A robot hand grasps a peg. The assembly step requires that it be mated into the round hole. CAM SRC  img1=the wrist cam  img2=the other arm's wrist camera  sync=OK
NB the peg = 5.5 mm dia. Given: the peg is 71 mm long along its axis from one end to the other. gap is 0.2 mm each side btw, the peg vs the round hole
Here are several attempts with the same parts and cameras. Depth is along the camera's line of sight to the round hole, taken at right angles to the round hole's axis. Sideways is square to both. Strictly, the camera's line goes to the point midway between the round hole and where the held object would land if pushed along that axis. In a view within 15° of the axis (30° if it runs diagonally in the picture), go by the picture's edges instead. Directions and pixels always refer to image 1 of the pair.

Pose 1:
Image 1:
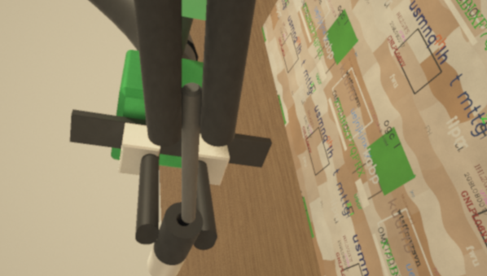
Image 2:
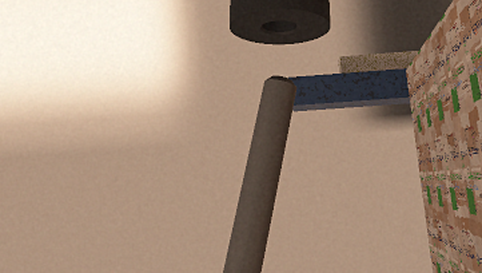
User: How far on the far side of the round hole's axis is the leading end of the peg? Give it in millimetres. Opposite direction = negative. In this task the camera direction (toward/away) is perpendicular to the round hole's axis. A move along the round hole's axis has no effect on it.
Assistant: -3
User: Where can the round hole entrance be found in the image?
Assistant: (183, 219)
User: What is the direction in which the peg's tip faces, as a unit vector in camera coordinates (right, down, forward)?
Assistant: [-0.01, 0.65, 0.76]

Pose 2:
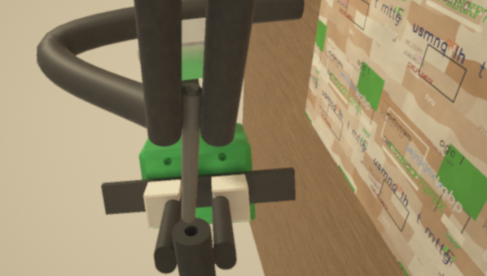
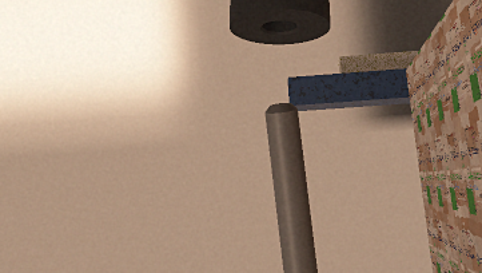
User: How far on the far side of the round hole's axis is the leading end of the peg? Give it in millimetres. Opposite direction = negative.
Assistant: -5
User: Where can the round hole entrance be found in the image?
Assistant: (191, 230)
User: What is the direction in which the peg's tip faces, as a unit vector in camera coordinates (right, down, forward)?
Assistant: [-0.01, 0.65, 0.76]

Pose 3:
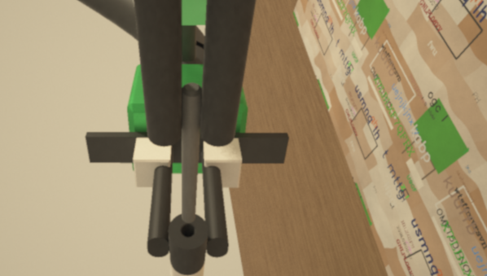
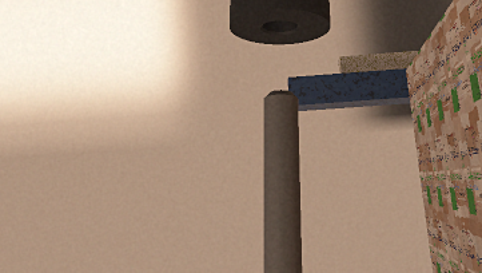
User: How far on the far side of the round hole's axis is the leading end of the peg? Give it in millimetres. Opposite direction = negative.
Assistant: 0
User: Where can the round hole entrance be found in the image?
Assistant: (188, 230)
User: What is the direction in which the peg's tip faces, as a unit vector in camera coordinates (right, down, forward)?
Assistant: [-0.01, 0.65, 0.76]
